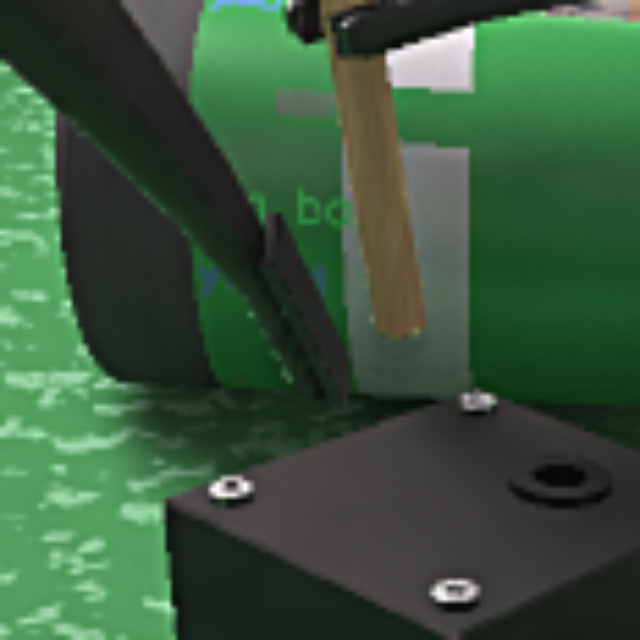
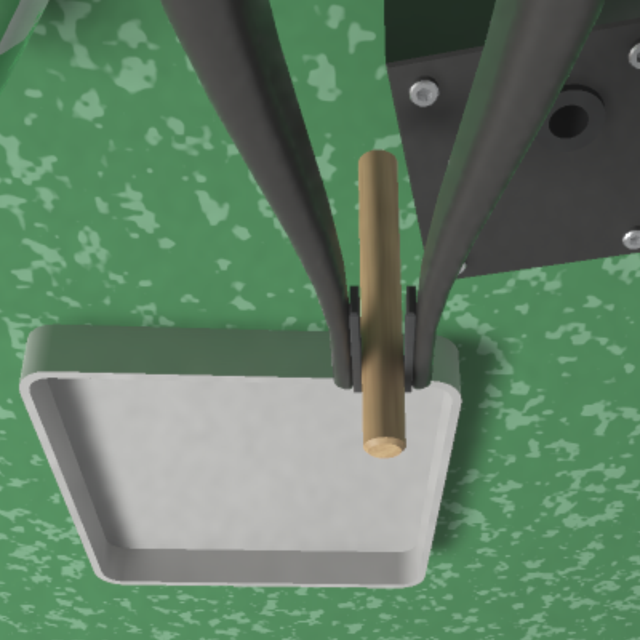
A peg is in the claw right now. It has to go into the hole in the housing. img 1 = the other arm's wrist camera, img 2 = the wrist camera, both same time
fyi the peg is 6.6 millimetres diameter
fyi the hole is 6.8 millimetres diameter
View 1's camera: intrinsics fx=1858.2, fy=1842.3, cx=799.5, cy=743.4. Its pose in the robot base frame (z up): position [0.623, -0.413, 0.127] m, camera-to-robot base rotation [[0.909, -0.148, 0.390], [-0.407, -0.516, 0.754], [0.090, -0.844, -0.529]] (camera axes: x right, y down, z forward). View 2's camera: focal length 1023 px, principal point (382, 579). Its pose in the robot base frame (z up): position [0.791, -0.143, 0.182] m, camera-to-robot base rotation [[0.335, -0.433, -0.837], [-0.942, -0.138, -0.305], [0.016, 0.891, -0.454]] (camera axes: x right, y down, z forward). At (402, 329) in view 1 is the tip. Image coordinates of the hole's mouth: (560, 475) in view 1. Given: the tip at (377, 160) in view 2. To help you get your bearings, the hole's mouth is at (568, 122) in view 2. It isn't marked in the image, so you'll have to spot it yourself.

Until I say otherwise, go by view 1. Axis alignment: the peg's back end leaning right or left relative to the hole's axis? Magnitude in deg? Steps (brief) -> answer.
Tip at (402, 329)
30 mm back along its center line: (364, 98)
If it were straight, that would be at (396, 91)
The difference has a component of 31.0 px left
At about 8.6 px/mm, that's 31.0 / 8.6 = 3.6 mm
Its back end leans asin(3.6 / 30) = 7° that way, so its tip points right
Answer: left, 7°
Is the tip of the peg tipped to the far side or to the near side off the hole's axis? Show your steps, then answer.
If it were straight, the peg would be seen about 70° from end-on
It's seen about 65° from end-on
Its back end leans 70 - 65 = 5° to the near side, so its tip points to the far side
Answer: far side
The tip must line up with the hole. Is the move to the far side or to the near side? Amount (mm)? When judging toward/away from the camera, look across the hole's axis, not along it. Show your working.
View 1: tip at (402, 329), hole at (560, 475)
View 2: tip at (377, 160), hole at (568, 122)
Let g be the gap along the axis, d the offset away from view 1's camera, and s the offset to the right in view 1
s ≈ -19.4 mm
In view 1 it looks 17.9 mm out along the axis: 0.91 g + 0.41 d + 0.02 s = 17.9
In view 2 it looks -1.3 mm out along the axis: 0.64 g - 0.6 d - 0.48 s = -1.3
Solving: g = 8.2 mm, d = 26.4 mm
Answer: near side, 26.4 mm
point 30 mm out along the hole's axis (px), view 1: (566, 231)
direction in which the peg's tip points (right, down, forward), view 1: [0.02, 0.78, 0.62]
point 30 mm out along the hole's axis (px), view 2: (587, 252)
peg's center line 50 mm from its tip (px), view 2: (384, 428)
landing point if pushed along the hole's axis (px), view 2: (377, 126)
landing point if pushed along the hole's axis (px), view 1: (403, 388)
